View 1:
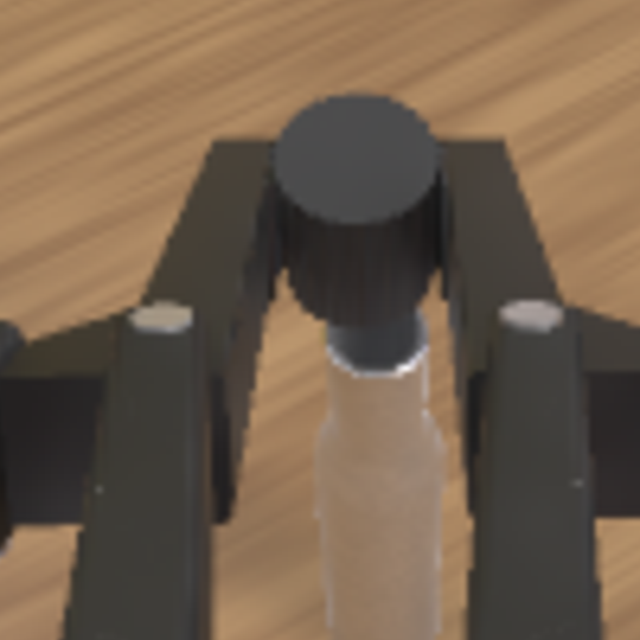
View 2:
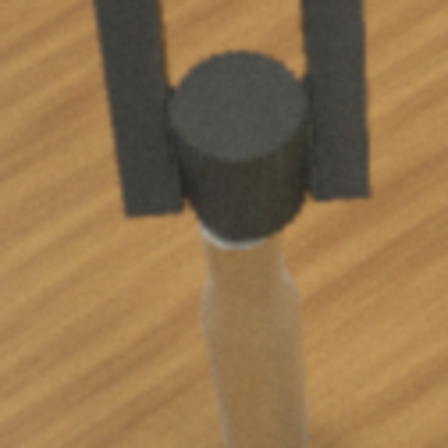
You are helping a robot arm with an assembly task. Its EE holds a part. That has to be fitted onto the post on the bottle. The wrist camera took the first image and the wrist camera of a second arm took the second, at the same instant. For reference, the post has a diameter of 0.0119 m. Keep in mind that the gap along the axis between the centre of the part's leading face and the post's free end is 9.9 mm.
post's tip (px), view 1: [376, 331]
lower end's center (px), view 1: [360, 265]
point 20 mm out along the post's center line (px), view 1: [374, 230]
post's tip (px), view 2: [239, 212]
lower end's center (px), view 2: [247, 188]
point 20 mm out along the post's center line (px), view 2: [229, 133]
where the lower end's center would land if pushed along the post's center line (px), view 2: [251, 225]
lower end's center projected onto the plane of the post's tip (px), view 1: [362, 314]

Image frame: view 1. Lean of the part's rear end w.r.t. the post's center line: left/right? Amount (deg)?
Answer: 0°

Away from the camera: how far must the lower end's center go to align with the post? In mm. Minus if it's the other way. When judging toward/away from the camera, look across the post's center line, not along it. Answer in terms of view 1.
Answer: -2

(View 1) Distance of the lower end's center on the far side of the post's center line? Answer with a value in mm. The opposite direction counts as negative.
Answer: +2

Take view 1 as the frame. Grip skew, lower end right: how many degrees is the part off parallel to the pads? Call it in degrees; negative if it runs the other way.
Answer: 0

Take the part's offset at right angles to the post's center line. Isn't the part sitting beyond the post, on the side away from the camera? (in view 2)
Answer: No
